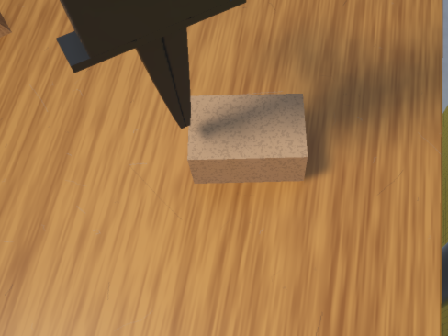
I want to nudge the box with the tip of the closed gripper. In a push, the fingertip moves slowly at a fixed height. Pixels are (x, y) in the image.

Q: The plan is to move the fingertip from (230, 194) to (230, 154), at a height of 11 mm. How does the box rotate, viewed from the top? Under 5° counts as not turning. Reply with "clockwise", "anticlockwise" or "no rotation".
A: clockwise
